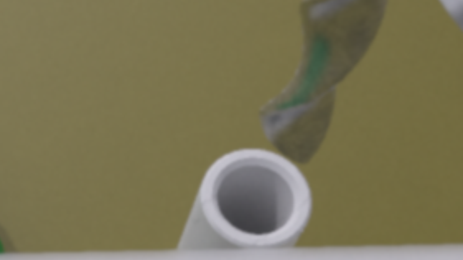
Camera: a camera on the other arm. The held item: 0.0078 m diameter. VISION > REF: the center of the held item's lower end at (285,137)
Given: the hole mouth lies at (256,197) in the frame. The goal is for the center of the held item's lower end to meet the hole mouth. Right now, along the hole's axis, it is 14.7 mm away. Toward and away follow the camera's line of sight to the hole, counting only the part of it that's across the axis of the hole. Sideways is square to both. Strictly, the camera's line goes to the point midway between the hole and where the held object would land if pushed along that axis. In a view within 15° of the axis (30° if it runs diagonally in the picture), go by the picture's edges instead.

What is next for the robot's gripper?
It's lined up and straight, so guide it straight in.
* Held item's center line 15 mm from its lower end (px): (318,63)
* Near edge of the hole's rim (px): (241,228)
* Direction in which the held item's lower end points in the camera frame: [0.01, 0.34, 0.94]
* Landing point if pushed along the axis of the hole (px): (257,196)
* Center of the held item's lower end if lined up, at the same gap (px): (285,138)
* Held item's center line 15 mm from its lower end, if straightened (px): (321,64)
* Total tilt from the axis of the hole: 1 degree
